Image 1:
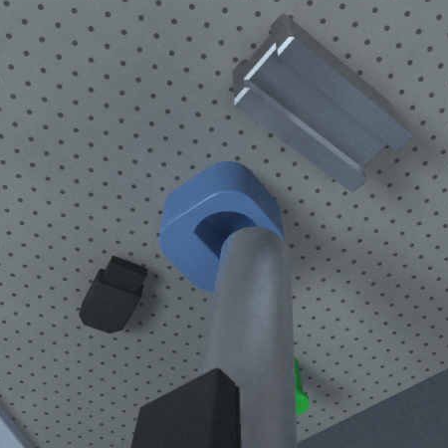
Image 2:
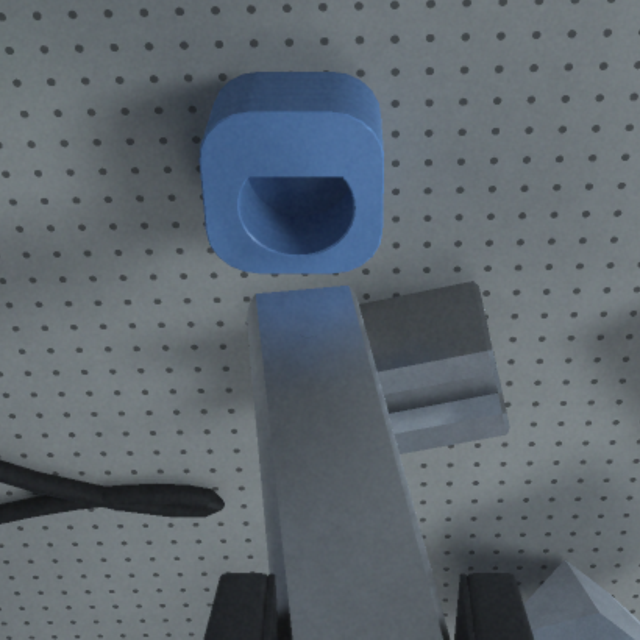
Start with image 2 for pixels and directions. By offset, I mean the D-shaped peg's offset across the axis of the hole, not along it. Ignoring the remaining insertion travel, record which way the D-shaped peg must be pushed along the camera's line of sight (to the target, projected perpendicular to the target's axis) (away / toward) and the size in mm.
Toward, 13.0 mm
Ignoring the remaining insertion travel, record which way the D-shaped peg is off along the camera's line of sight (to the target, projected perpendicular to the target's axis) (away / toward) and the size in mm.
Away, 13.0 mm
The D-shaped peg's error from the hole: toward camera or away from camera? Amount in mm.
Away from camera, 13.0 mm.
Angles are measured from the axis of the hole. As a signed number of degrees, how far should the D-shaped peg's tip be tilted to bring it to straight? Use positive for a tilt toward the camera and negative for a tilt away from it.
+2°
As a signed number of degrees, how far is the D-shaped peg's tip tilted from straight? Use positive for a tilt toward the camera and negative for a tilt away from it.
-2°
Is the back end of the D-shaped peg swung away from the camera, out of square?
No
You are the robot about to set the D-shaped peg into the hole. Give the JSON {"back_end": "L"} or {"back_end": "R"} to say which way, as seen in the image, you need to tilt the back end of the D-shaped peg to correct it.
{"back_end": "L"}
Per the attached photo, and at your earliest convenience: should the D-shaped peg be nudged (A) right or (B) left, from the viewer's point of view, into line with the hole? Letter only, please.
B
